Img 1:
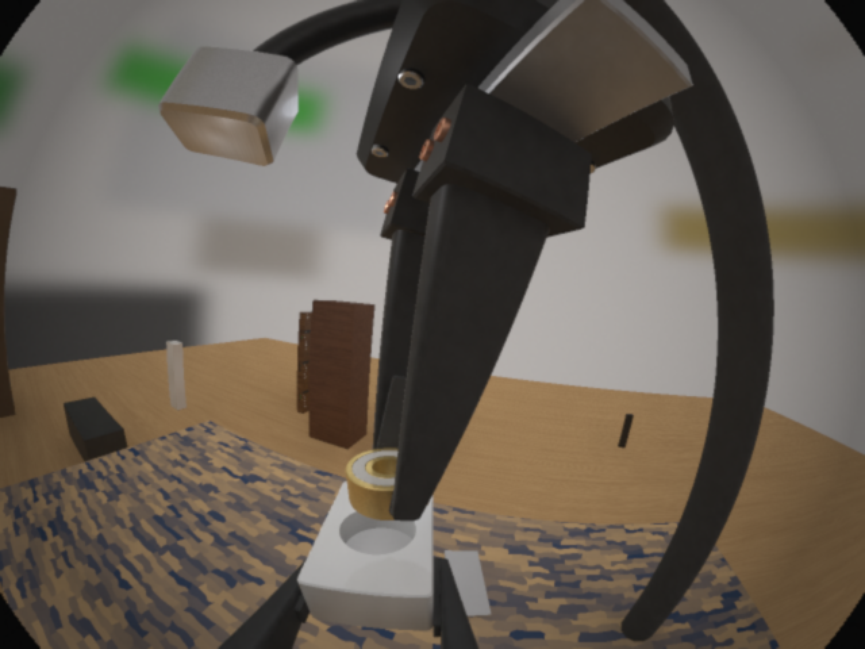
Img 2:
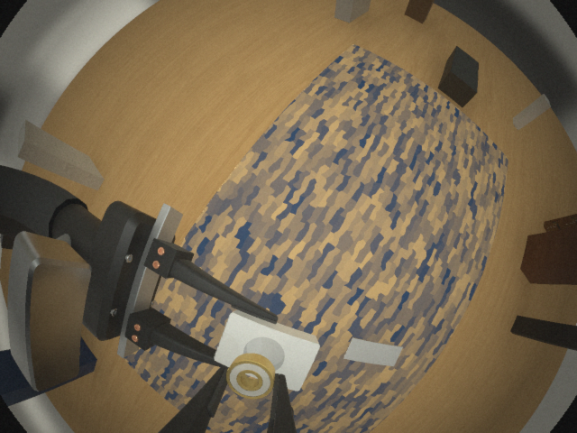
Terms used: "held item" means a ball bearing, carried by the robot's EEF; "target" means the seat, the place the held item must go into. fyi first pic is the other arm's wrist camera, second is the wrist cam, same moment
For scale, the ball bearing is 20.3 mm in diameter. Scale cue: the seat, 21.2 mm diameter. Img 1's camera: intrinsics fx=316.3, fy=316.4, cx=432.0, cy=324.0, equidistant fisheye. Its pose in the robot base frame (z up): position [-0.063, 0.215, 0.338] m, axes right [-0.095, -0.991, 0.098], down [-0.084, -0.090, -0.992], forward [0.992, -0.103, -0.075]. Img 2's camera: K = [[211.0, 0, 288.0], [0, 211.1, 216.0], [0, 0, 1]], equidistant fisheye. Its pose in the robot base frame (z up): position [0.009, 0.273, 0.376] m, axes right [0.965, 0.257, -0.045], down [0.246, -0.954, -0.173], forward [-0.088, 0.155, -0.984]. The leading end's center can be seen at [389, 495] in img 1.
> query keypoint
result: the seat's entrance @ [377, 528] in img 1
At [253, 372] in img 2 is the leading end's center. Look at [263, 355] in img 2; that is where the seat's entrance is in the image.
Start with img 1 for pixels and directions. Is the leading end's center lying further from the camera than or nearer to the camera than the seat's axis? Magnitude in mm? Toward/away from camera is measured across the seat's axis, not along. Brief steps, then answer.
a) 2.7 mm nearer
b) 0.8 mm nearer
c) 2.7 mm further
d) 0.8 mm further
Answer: Img 1: leading end at [389, 495], seat at [377, 528]
Img 2: leading end at [253, 372], seat at [263, 355]
Let g be the gap along the axis, d the offset away from img 1's camera, and s the offset to the right in img 1
s ≈ 4.0 mm
In img 1 it looks 8.3 mm out along the axis: 0.76 g + 0.65 d - 0.02 s = 8.3
In img 2 it looks -2.2 mm across the axis (right is positive): 0.99 d + 0.12 s = -2.2
Solving: g = 13.3 mm, d = -2.7 mm
=> a

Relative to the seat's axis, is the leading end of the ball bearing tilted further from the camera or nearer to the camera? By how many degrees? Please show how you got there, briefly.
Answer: Leading end at [389, 495]
10 mm back along its center line: [387, 462]
If it were straight, that would be at [387, 461]
The difference has a component of 0.1 px nearer to the camera
At about 2.0 px/mm, that's 0.1 / 2.0 = 0.0 mm
Its back end leans asin(0.0 / 10) = 0° that way
=> 0°

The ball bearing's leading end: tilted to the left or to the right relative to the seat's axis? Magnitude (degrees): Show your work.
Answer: Leading end at [389, 495]
10 mm back along its center line: [387, 462]
If it were straight, that would be at [387, 461]
The difference has a component of 0.0 px to the right
At about 4.23 px/mm, that's 0.0 / 4.23 = 0.0 mm
Its back end leans asin(0.0 / 10) = 0° that way
=> 0°
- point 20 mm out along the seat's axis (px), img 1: [371, 469]
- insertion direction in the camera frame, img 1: [0.00, 1.00, 0.07]
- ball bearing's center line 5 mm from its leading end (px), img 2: [251, 376]
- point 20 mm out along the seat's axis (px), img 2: [258, 372]
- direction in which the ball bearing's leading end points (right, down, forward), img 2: [0.01, 0.26, 0.97]
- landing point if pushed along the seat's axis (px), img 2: [257, 361]
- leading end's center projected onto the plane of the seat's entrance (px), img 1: [392, 534]
